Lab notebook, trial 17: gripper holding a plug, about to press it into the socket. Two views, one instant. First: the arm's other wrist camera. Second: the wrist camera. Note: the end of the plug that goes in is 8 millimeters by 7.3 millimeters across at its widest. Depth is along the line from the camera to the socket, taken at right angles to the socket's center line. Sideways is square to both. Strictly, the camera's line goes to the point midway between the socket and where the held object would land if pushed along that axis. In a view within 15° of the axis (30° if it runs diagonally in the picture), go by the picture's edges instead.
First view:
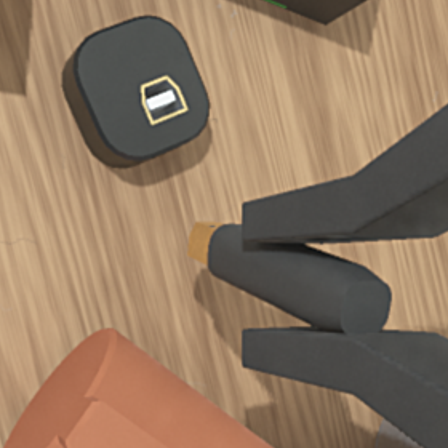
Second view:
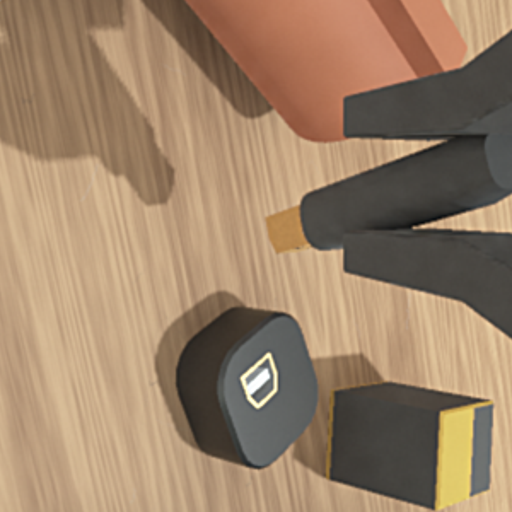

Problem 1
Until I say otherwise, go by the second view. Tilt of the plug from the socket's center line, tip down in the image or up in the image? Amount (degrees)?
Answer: Down, 13.2°
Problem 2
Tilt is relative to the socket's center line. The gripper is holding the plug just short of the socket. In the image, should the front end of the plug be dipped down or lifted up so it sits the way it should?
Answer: up
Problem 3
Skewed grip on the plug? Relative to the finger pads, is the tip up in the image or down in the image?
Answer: Down
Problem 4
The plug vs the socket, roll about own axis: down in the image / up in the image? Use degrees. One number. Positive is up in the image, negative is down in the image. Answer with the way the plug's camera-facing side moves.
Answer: 24.8
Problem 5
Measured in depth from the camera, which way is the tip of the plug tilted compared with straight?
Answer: Away from the camera
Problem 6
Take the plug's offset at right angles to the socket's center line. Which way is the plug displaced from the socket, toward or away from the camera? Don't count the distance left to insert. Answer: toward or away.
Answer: toward
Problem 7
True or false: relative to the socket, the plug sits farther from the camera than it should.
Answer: False
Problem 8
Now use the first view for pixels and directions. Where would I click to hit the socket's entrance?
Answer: [162, 99]
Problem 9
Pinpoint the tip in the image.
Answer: [205, 238]
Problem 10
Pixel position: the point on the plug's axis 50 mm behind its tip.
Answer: [352, 302]
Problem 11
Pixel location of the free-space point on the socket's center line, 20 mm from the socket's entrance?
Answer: [193, 77]
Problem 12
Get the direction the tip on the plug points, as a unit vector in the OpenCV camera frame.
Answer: [-0.47, -0.25, 0.85]
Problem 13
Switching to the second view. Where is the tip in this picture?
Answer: [283, 234]
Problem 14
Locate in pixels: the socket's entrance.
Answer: [261, 382]
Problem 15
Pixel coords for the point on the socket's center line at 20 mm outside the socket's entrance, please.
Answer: [337, 398]
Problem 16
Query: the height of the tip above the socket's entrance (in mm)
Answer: 11 mm
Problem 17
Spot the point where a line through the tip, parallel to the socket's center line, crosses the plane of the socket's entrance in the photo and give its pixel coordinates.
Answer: [242, 232]
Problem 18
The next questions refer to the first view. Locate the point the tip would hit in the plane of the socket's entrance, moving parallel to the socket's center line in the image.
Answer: [187, 241]
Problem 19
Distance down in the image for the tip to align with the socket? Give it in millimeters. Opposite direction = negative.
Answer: -31
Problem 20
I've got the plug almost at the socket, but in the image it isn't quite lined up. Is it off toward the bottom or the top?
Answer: bottom
